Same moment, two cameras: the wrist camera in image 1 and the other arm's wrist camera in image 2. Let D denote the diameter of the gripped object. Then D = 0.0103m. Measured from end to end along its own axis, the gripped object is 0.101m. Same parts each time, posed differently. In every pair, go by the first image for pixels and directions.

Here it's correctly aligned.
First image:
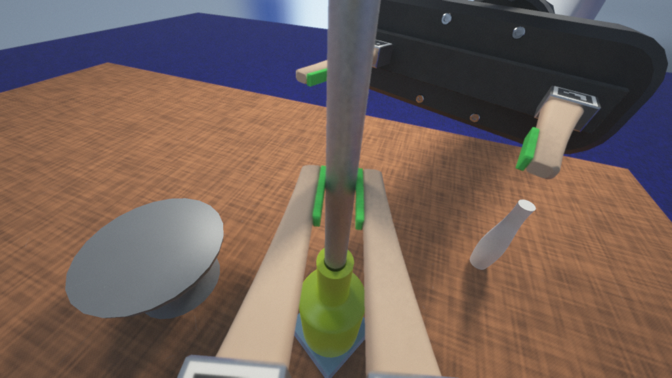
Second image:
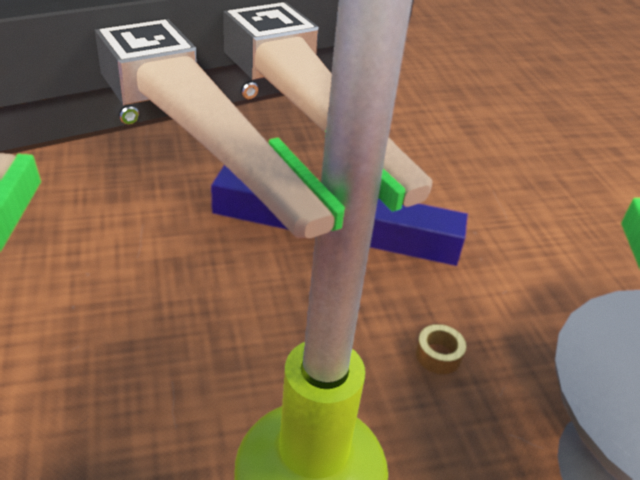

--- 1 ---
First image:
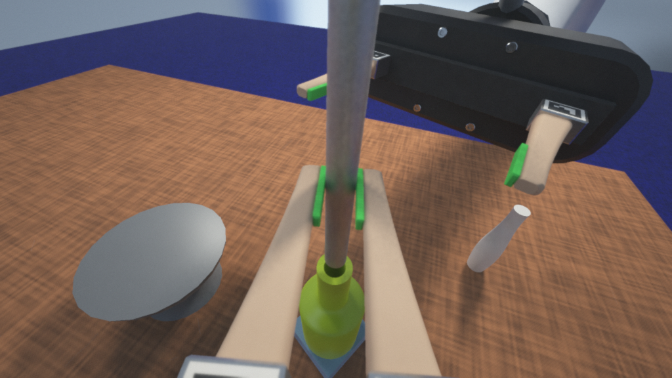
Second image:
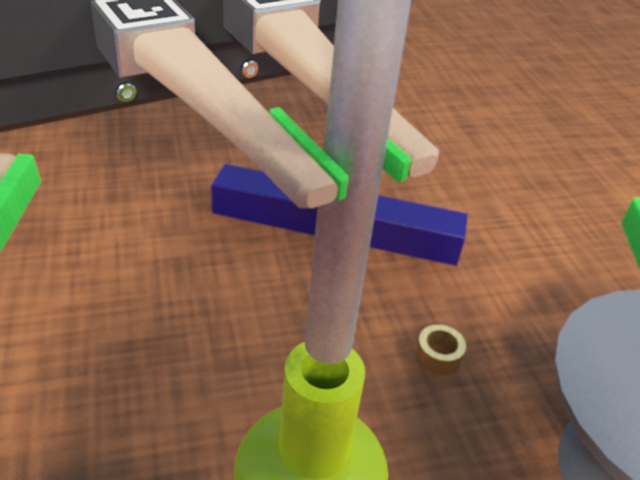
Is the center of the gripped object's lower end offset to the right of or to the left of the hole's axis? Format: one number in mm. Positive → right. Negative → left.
0.0
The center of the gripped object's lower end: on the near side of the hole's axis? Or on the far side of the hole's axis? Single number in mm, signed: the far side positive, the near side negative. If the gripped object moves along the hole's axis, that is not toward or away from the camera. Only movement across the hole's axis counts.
0.0
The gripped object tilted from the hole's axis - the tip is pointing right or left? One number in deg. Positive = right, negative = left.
0
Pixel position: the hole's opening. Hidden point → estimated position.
(334, 267)
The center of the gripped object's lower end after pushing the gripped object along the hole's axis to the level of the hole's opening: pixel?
(334, 267)
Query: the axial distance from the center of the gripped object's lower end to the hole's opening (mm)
8.5

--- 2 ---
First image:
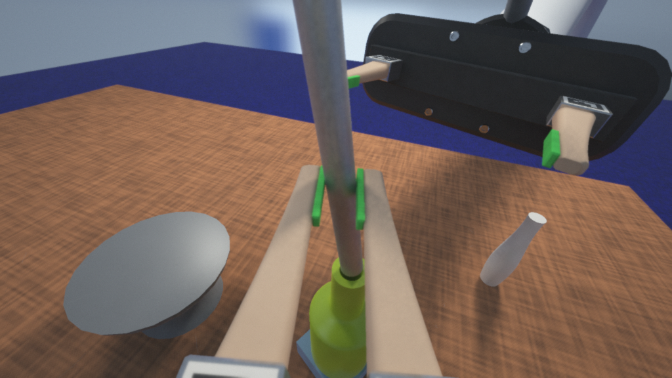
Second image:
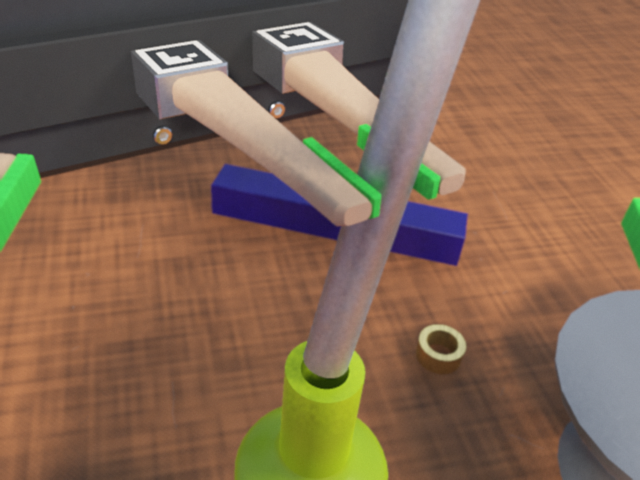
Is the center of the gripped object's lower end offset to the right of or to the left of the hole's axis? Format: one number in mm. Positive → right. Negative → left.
0.0
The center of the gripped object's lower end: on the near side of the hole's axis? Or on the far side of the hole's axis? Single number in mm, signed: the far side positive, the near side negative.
-0.1
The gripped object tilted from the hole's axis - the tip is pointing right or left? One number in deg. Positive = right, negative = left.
9
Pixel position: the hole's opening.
(351, 270)
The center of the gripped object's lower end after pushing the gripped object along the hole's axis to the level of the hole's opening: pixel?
(351, 270)
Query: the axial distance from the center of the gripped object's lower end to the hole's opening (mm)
3.1

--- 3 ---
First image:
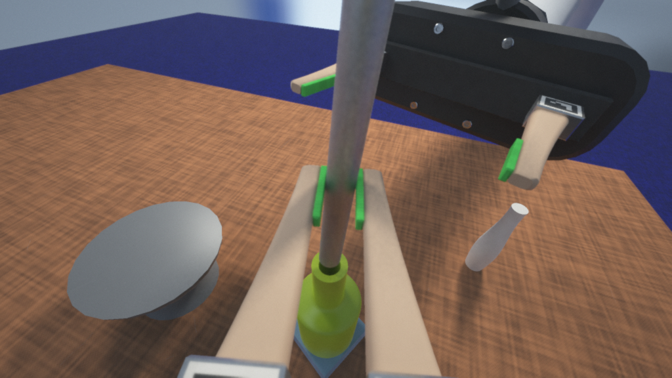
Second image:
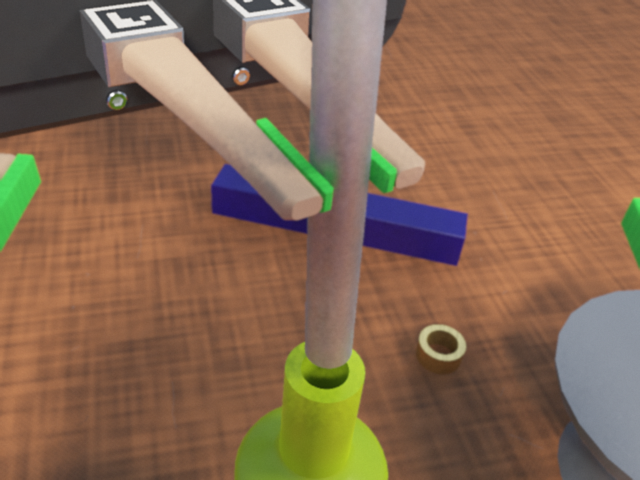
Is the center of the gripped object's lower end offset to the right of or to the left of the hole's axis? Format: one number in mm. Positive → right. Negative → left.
-0.1
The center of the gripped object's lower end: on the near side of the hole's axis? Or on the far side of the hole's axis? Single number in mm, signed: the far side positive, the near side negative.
0.0
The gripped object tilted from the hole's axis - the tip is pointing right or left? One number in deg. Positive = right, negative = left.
-3
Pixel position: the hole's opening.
(329, 264)
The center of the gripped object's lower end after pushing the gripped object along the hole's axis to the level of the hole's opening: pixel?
(329, 264)
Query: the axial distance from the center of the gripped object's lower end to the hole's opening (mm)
6.9

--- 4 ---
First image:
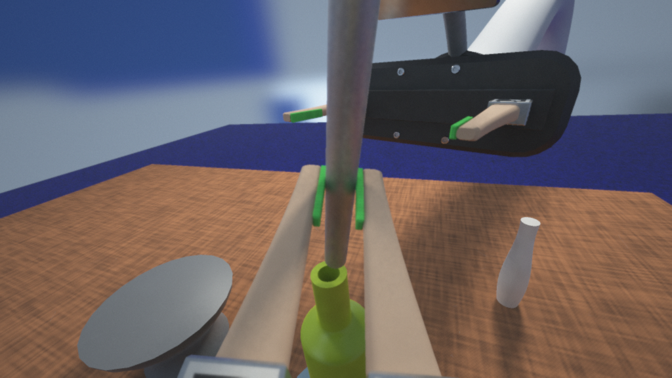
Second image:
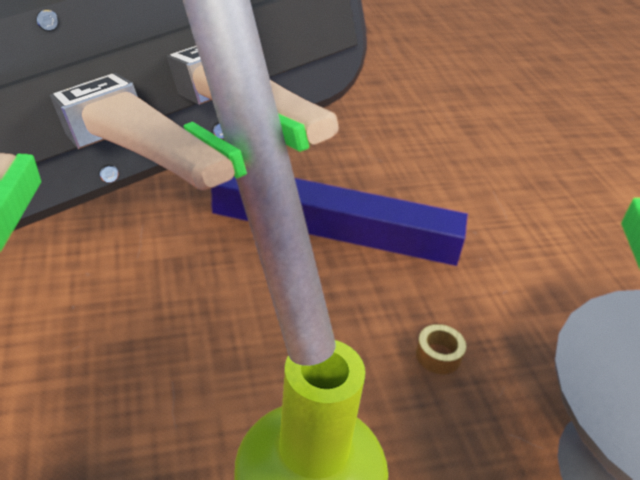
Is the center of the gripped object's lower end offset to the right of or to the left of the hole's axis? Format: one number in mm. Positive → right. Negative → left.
4.1
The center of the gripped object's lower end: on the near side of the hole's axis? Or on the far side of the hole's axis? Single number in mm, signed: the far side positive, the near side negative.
-0.8
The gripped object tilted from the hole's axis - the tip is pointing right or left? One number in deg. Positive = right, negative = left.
-5
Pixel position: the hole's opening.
(328, 273)
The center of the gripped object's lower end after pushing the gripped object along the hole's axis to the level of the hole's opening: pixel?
(337, 273)
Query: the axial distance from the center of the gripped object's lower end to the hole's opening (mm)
9.2

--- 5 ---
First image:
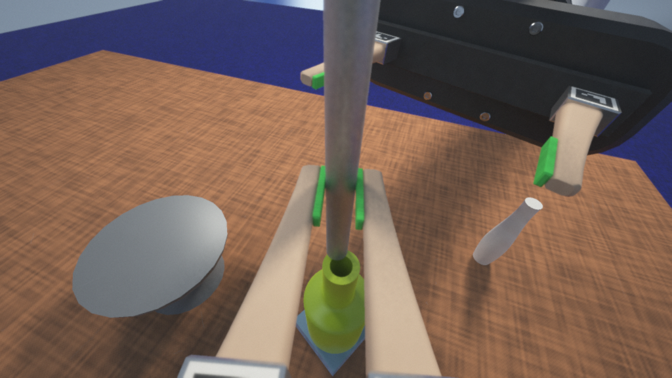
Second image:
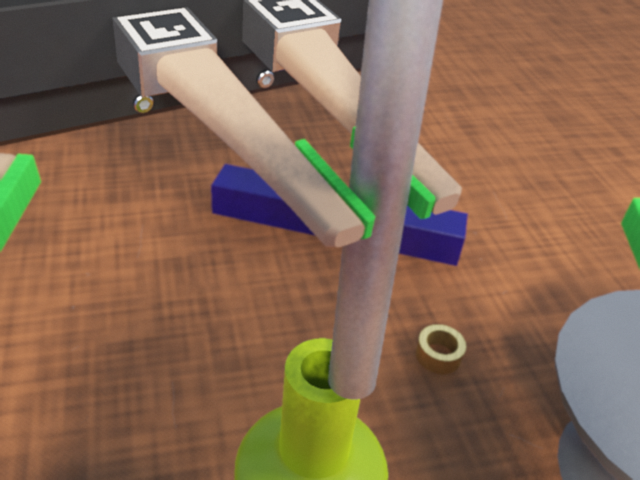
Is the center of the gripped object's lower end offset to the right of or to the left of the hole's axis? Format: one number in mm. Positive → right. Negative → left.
-2.7
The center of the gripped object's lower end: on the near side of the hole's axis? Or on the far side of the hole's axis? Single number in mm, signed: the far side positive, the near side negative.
6.6
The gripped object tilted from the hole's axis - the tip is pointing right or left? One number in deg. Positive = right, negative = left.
0
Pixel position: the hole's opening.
(341, 265)
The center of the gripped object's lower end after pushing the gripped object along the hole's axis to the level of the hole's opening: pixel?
(336, 252)
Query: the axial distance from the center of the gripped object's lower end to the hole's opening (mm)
2.4
